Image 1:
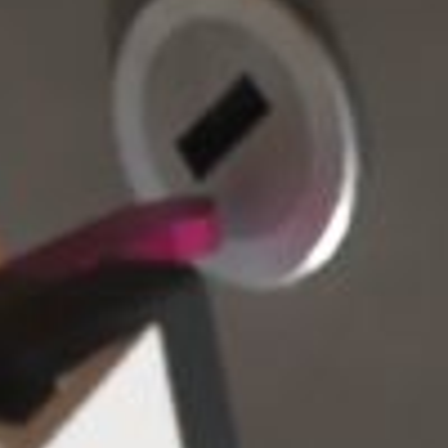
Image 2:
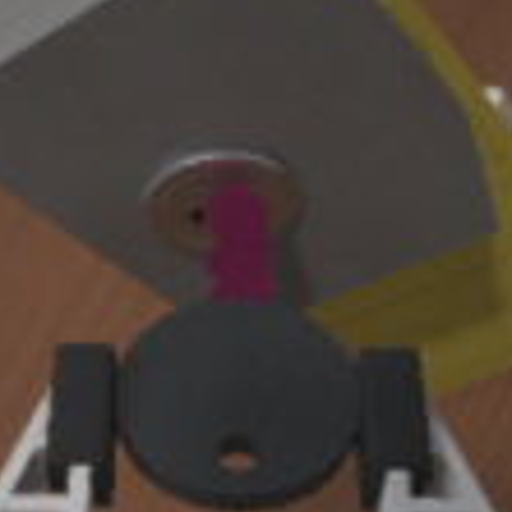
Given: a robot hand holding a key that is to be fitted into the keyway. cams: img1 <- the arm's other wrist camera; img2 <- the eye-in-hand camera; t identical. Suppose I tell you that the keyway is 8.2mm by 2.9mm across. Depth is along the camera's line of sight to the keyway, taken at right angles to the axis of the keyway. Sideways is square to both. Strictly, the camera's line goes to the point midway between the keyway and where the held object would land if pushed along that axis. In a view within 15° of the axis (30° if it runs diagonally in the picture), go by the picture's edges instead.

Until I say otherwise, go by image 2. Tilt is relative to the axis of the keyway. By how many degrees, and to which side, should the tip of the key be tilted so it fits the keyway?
4.3° to the left

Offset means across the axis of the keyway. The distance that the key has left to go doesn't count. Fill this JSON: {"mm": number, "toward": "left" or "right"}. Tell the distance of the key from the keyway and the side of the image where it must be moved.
{"mm": 2, "toward": "left"}

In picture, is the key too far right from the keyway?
Yes

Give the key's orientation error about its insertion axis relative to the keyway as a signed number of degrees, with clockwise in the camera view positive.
35.1°

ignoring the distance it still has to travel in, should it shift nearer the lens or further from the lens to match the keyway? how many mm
further from the lens, 5 mm

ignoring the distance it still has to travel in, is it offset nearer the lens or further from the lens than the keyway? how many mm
nearer the lens, 5 mm

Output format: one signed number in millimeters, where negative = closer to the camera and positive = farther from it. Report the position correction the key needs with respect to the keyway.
5

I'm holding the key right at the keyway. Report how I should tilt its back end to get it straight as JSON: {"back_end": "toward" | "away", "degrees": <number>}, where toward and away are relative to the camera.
{"back_end": "away", "degrees": 8.4}
